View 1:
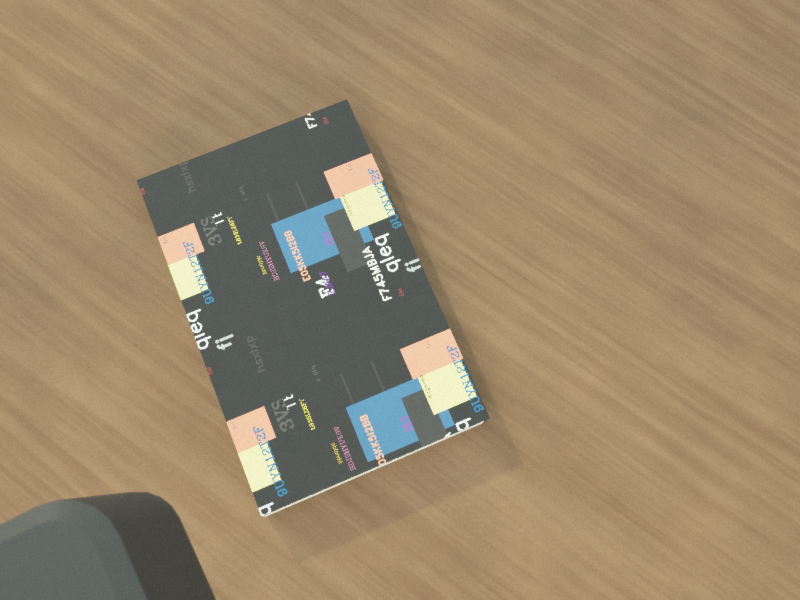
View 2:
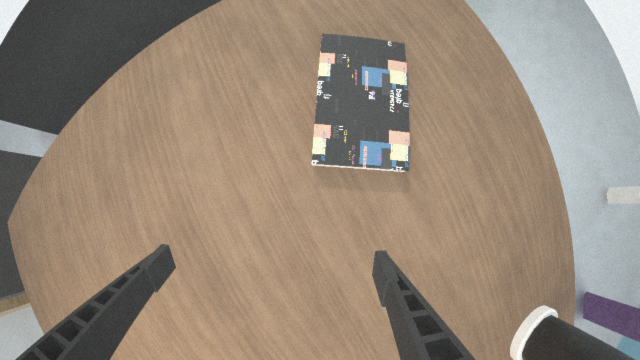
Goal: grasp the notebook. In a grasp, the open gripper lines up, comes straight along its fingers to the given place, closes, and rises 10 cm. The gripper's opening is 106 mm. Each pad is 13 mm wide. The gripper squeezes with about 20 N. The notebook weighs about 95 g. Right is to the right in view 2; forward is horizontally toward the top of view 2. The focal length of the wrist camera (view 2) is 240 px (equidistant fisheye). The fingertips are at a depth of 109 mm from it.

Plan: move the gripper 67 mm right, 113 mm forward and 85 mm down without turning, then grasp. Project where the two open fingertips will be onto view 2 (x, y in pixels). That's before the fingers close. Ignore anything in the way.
(304, 104) and (419, 107)

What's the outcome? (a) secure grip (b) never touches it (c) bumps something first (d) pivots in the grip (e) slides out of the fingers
a
